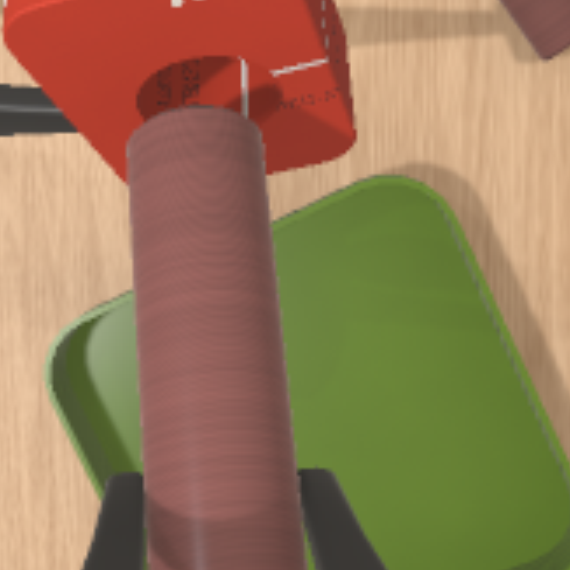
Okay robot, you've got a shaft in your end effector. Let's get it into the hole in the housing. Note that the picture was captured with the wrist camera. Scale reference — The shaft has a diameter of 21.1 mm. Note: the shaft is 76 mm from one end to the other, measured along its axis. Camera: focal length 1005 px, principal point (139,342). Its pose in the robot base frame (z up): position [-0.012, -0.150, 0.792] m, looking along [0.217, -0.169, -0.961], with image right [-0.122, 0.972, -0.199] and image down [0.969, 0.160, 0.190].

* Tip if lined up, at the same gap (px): (210,137)

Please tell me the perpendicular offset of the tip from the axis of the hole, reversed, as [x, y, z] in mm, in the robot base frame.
[-0.4, 2.6, -0.4]

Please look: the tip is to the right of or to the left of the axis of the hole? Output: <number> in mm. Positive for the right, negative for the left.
-3

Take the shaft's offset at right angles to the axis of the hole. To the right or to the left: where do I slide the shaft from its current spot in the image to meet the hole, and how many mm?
To the right, 3 mm
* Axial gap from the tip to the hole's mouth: 7 mm

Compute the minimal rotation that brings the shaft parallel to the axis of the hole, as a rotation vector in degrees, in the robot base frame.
[1, 0, -2]

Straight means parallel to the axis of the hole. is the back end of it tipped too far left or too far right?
right
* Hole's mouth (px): (209,100)

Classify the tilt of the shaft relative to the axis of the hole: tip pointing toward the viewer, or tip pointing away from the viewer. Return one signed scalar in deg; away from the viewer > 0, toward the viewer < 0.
0

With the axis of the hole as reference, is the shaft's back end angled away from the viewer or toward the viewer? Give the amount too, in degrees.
0°
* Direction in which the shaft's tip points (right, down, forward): [-0.05, -0.94, 0.34]
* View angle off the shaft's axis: 59°
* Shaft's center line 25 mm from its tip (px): (205,285)
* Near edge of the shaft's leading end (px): (191,105)
